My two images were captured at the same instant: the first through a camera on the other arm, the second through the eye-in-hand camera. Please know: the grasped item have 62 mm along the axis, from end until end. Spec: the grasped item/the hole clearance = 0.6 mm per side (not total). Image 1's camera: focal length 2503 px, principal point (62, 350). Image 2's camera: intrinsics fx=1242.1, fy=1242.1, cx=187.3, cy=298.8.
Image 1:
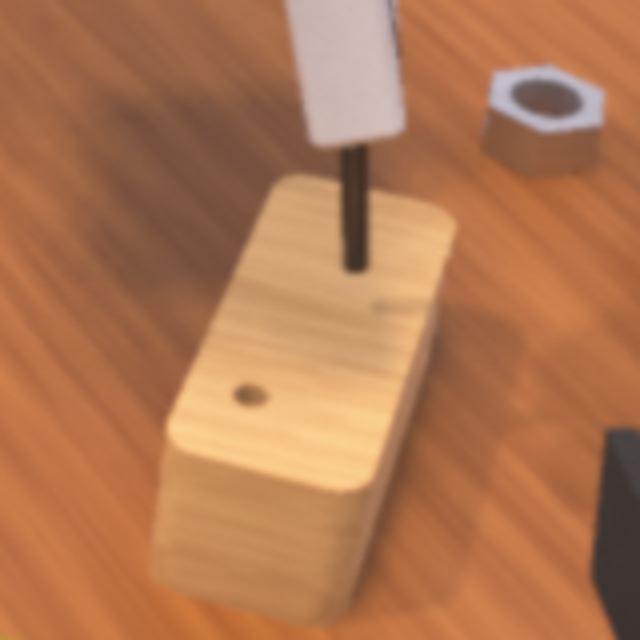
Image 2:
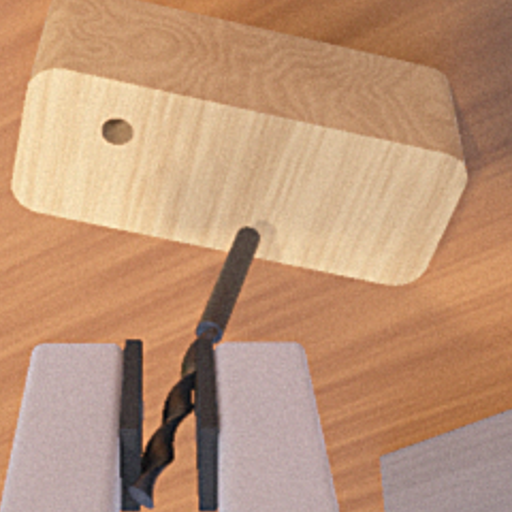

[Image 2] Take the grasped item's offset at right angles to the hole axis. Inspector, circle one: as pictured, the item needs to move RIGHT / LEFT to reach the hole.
Left
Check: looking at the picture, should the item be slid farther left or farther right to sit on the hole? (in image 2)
Farther left
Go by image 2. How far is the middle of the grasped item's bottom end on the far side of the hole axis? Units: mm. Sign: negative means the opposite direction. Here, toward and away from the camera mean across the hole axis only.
+11.7
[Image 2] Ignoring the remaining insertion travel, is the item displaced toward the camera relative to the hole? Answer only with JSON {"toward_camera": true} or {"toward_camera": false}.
{"toward_camera": false}
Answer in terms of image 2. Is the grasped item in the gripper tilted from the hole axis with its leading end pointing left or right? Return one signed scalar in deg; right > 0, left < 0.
+12
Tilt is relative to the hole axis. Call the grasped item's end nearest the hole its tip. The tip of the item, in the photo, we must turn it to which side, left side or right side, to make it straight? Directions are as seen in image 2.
left
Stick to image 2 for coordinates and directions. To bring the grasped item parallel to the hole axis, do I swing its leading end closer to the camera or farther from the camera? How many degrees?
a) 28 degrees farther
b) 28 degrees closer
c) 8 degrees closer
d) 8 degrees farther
c
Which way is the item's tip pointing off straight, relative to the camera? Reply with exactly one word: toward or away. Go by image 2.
away
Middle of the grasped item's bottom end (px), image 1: (355, 266)
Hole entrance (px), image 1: (251, 395)
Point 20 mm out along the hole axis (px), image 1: (269, 278)
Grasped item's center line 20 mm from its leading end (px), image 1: (354, 165)
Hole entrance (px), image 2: (117, 131)
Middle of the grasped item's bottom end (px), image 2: (248, 236)
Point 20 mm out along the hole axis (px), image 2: (104, 210)
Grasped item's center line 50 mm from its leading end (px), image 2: (168, 432)
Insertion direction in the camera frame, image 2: [0.05, -0.67, 0.74]
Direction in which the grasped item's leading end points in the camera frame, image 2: [0.24, -0.53, 0.81]
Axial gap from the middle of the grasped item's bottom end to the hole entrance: 8.4 mm
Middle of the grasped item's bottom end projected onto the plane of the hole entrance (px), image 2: (249, 203)
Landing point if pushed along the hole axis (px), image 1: (346, 313)
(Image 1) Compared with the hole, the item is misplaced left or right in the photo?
Right
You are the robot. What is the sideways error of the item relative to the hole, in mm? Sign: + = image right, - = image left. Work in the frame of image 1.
+11.2 mm
